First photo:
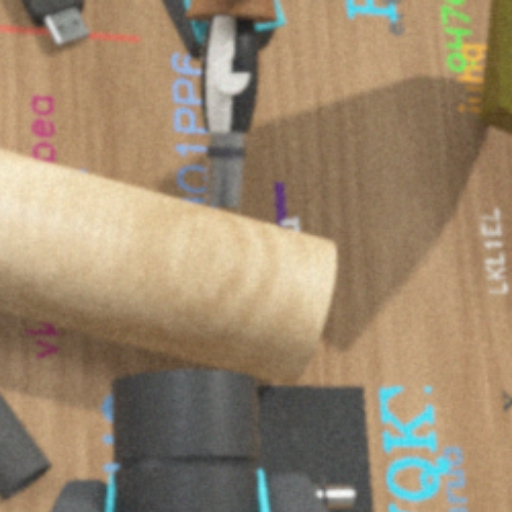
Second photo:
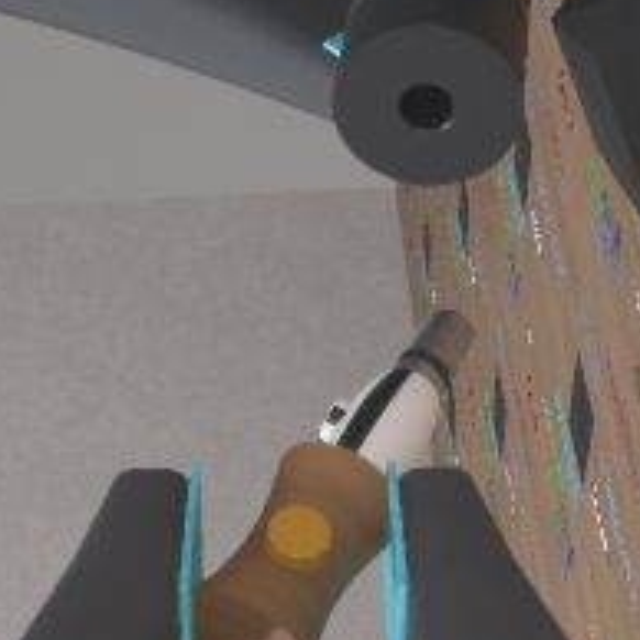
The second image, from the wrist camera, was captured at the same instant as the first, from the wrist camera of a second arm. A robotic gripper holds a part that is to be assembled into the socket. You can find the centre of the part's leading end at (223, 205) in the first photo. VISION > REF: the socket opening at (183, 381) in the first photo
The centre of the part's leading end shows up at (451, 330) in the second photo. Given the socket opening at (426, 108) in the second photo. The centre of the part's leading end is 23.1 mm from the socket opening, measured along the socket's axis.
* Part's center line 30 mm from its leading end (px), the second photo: (293, 567)
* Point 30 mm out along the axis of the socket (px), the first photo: (177, 137)
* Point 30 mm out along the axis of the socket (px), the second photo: (398, 323)

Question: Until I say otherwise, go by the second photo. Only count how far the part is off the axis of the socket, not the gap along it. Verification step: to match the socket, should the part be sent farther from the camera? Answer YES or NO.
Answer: NO

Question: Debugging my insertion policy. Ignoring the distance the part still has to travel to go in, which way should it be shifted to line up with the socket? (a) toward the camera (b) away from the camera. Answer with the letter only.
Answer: a
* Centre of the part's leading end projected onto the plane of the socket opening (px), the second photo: (468, 168)
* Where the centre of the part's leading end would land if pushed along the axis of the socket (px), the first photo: (228, 386)
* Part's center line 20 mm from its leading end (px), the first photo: (231, 35)

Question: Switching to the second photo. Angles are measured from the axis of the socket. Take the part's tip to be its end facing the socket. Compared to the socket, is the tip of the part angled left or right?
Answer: Right.

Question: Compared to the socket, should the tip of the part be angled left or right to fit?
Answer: Left.
